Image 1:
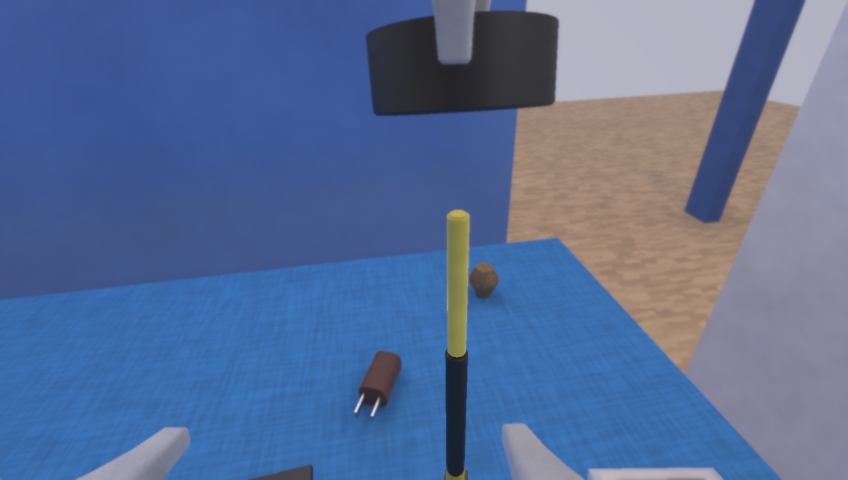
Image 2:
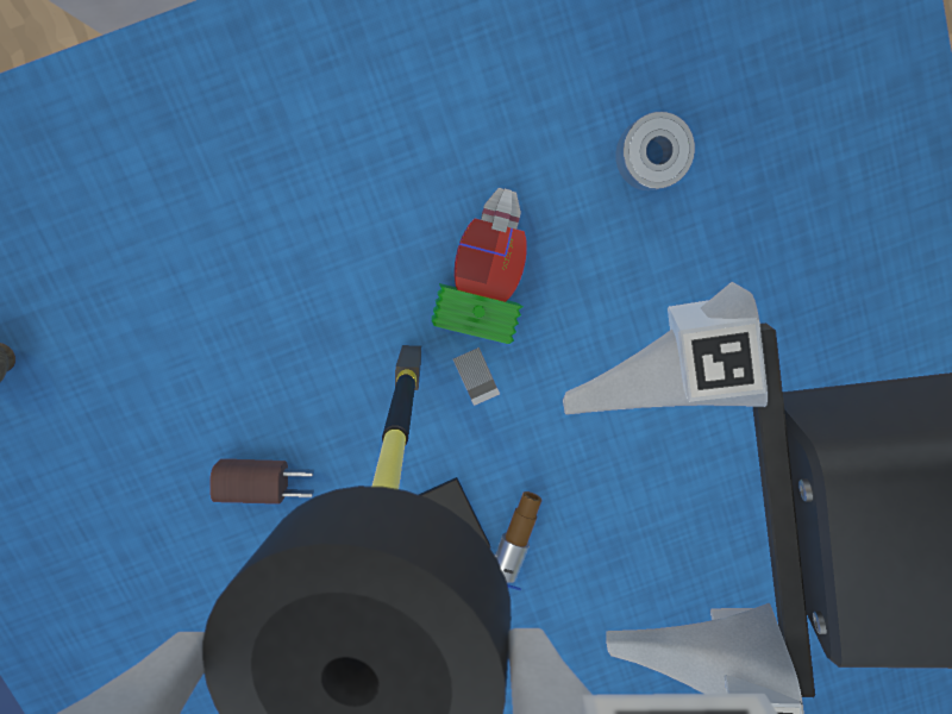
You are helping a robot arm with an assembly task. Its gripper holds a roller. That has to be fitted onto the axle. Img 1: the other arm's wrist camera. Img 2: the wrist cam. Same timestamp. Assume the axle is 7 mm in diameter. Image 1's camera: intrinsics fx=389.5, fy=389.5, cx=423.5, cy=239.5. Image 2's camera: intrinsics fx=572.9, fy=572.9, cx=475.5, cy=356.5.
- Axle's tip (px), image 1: (458, 213)
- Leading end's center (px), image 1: (461, 110)
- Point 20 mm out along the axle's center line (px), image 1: (458, 148)
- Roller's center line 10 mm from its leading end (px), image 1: (460, 67)
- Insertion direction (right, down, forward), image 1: [0.03, 0.86, 0.50]
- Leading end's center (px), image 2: (382, 601)
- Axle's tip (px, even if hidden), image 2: (378, 523)
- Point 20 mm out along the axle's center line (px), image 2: (368, 572)
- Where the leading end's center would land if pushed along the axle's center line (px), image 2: (394, 518)
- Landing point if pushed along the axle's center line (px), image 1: (460, 219)

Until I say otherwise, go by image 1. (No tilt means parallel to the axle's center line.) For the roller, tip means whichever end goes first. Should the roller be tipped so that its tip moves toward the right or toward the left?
Its tip should move toward the left.

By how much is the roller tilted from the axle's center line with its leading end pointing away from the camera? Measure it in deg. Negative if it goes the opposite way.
-11

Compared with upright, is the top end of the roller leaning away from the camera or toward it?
away

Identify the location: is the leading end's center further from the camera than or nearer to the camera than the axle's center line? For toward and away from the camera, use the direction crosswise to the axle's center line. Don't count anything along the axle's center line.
Nearer

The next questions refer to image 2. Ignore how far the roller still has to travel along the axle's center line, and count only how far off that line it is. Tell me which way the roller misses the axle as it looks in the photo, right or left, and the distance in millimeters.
Right, 3 millimeters

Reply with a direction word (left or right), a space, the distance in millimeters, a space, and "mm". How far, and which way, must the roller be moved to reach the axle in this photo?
left 3 mm
